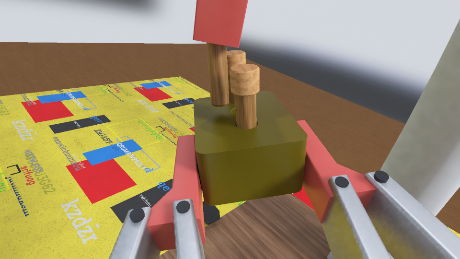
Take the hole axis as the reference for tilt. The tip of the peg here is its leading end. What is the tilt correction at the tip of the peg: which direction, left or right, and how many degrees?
Right, 2°
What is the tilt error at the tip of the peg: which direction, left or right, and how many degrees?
Left, 2°
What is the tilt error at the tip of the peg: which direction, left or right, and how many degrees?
Left, 2°
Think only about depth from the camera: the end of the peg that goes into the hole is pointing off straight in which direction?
Toward the camera
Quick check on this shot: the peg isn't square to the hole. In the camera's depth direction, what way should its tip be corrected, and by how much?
Away from the camera, 10°
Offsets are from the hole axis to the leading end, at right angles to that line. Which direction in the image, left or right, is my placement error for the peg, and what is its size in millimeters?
Left, 10 mm
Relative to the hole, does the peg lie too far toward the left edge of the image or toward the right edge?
It lies too far toward the left edge.
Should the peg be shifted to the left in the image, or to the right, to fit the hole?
It should be shifted to the right.
